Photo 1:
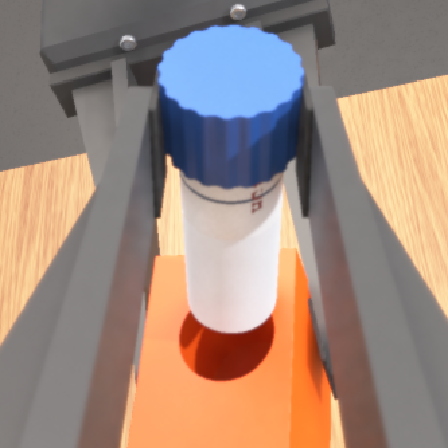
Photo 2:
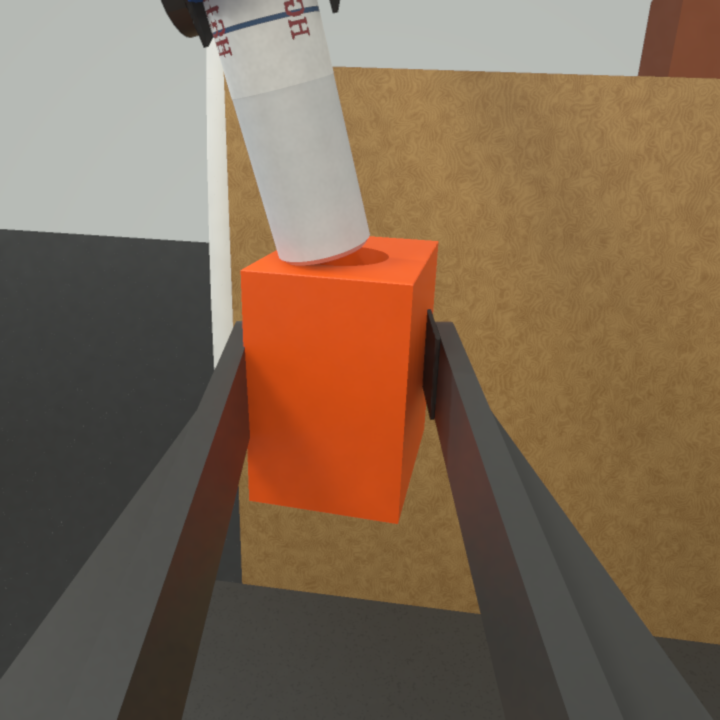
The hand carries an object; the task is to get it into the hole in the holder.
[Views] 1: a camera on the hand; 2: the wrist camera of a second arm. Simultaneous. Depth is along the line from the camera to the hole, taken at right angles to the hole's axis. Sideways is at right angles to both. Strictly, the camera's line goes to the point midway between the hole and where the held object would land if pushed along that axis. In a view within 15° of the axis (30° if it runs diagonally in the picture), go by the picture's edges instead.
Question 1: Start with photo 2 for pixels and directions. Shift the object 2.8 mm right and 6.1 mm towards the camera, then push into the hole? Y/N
No. That move goes the wrong way. Swing the object's rear end 15° right and 5° away from the camera, pivoting on its tip. Shift the object 2.8 mm right and 6.1 mm away from the camera. Then slide it straight in.
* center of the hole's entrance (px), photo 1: (226, 333)
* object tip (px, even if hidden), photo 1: (231, 297)
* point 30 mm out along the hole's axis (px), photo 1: (182, 258)
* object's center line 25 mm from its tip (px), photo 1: (231, 215)
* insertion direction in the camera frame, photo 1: [0.24, 0.59, 0.77]
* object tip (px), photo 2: (325, 249)
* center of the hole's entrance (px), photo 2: (339, 255)
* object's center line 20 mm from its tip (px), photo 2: (296, 139)
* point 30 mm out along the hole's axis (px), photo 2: (343, 89)
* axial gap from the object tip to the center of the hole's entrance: 2.3 mm
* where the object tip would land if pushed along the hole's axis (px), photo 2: (325, 261)
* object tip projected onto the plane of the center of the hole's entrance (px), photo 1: (234, 302)
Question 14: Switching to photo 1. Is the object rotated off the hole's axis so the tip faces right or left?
left
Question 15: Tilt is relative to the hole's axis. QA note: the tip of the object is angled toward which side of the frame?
Left
